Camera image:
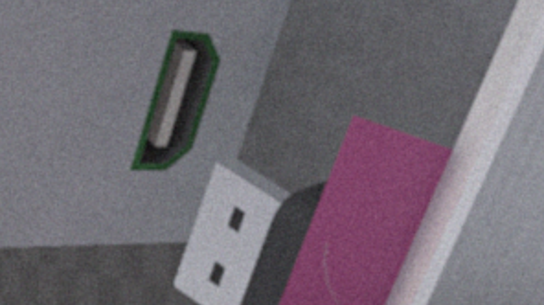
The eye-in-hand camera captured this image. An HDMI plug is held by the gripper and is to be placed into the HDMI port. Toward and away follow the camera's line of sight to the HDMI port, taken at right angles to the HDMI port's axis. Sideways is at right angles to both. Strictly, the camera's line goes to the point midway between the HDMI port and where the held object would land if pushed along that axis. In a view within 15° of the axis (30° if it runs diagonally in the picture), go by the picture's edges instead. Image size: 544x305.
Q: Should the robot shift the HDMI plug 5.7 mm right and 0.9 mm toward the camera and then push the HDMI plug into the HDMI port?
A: Not yet. Swing the HDMI plug's tail end 13° left and 17° toward the camera, pivoting on its tip. Then make that move, and slide it straight in.
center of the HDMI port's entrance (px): (178, 103)
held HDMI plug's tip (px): (207, 219)
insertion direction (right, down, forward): [-0.56, -0.56, 0.61]
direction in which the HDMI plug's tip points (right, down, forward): [-0.79, -0.51, 0.33]
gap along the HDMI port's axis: 14.4 mm
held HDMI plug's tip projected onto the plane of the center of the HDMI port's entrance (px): (141, 144)
